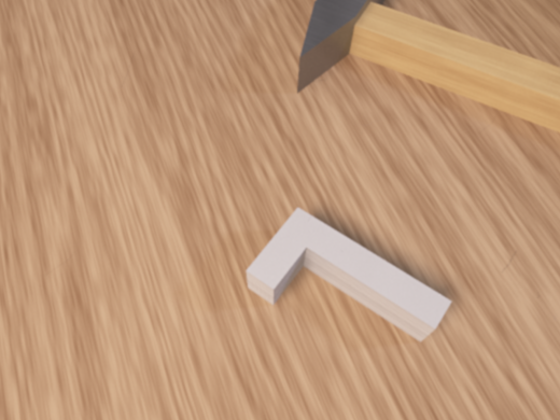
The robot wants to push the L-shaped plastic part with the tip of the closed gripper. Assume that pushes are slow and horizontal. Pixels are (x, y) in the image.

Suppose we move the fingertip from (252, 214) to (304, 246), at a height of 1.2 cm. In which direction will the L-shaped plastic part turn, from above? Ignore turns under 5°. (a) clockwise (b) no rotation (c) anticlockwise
b
